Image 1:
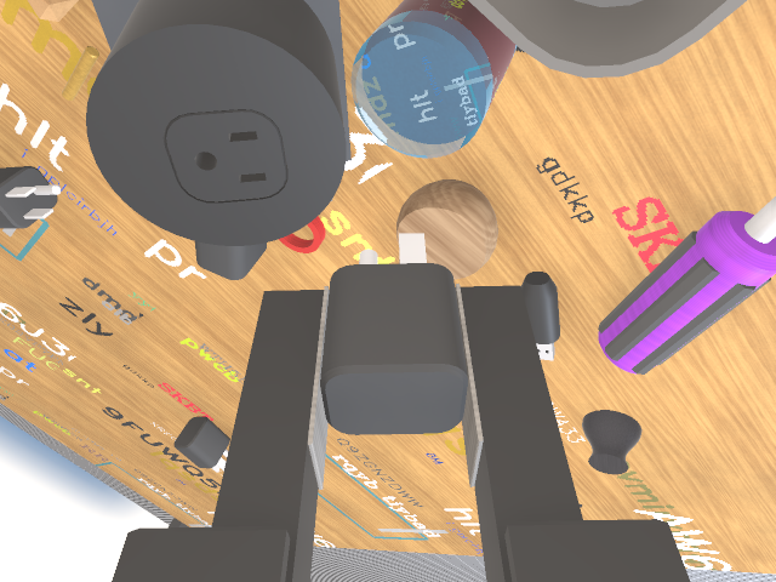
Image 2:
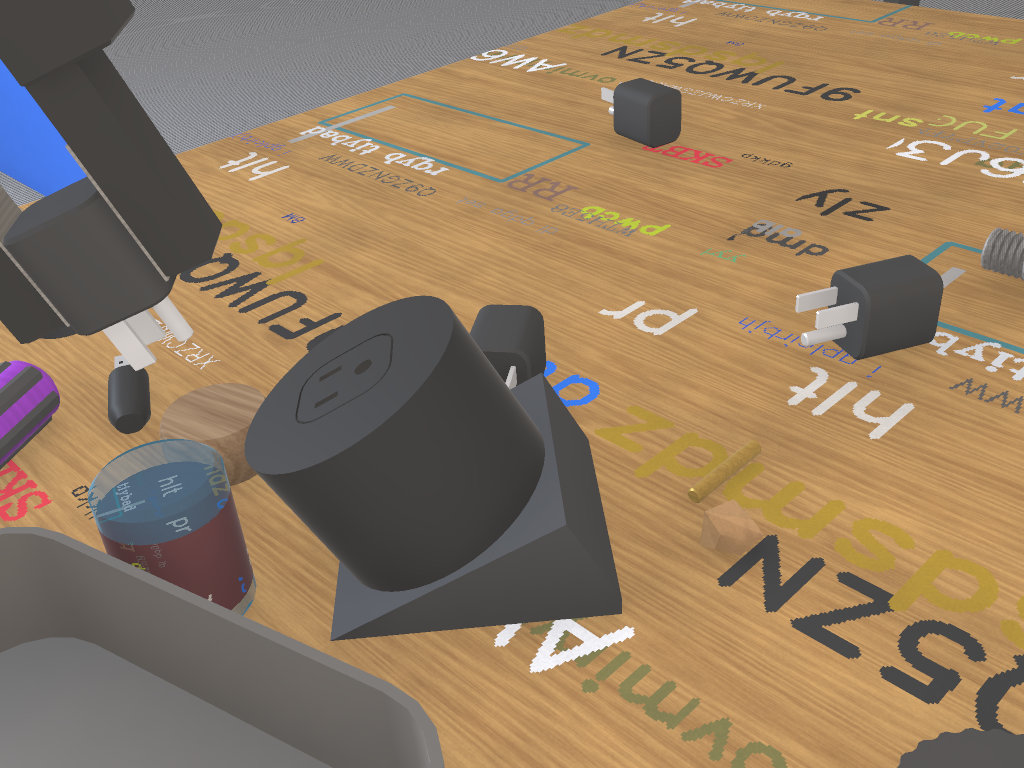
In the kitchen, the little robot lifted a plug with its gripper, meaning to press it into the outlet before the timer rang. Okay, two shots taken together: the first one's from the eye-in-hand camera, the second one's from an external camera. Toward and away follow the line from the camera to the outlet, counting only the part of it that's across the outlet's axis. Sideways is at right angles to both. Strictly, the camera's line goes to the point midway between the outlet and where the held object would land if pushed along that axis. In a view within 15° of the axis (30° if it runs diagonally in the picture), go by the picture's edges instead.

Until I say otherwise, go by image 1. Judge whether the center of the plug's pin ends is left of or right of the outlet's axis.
right
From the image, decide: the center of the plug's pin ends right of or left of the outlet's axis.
right
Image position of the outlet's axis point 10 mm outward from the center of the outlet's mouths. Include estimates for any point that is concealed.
[225, 181]
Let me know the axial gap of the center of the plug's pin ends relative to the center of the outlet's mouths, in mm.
26.5 mm
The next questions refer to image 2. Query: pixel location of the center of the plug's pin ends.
[168, 345]
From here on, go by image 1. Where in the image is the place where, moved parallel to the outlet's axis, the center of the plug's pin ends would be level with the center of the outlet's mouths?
[379, 193]
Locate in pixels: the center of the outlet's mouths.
[228, 159]
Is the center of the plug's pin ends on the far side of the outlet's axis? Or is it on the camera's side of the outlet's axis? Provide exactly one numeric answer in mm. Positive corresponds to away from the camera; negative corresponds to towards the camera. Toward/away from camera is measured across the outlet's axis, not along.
11.8
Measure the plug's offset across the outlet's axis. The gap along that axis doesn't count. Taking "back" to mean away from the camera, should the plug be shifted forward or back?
forward
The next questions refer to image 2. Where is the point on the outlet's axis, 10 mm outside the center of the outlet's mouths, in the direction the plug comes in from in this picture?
[321, 349]
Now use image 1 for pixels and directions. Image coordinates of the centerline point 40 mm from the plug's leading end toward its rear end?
[393, 380]
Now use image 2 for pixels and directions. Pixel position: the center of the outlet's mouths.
[344, 377]
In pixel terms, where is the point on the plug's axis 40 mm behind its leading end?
[73, 223]
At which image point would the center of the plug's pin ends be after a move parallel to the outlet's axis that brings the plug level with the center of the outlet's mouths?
[231, 413]
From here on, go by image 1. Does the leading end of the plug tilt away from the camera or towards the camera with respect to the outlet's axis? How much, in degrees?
away, 2°
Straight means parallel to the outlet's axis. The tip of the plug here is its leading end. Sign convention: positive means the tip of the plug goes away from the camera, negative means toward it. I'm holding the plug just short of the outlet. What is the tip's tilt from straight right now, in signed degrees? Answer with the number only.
2
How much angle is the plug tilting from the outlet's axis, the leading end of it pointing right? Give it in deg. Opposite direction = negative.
7
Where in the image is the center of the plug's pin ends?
[391, 254]
